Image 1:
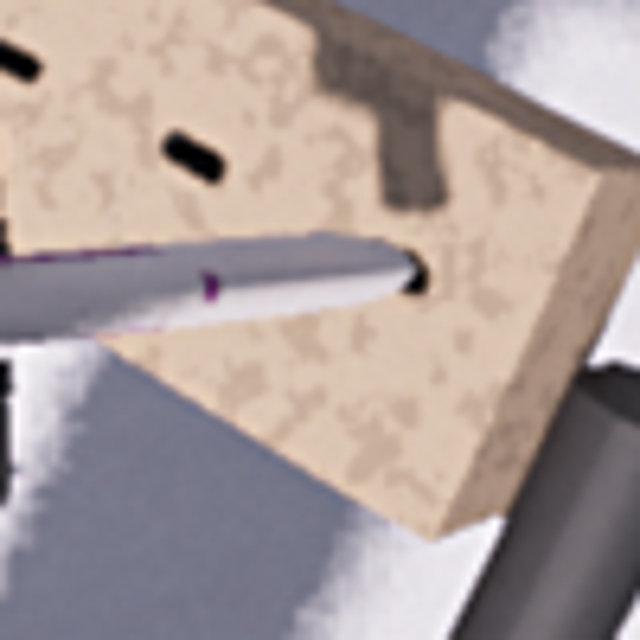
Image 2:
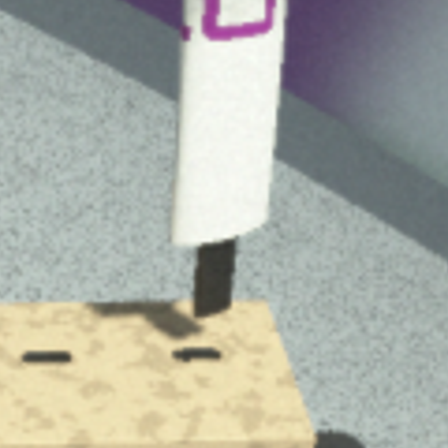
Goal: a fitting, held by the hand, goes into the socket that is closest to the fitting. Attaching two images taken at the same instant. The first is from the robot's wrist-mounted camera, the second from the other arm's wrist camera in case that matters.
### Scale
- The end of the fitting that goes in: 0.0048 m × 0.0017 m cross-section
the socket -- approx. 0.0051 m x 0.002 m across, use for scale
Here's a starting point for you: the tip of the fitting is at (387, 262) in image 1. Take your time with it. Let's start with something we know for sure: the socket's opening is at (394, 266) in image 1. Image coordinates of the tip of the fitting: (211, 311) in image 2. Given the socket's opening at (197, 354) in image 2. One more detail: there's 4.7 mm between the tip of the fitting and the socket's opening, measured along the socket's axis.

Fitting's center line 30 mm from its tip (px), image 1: (120, 288)
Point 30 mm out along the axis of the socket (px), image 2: (219, 89)
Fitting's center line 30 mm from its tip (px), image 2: (233, 38)
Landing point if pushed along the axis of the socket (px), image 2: (207, 348)
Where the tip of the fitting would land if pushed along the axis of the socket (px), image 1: (419, 259)

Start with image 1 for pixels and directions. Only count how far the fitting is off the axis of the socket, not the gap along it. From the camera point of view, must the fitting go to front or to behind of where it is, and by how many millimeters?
To behind, 2 mm

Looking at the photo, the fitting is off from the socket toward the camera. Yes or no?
Yes

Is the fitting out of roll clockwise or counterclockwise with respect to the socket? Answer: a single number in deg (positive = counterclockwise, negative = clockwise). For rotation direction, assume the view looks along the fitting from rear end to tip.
+28

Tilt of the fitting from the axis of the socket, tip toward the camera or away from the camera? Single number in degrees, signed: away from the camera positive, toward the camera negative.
0

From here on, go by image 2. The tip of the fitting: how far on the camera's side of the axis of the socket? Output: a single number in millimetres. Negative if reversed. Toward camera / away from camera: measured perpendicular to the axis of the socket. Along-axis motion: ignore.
-1

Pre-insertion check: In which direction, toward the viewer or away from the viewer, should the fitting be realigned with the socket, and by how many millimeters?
Toward the viewer, 1 mm
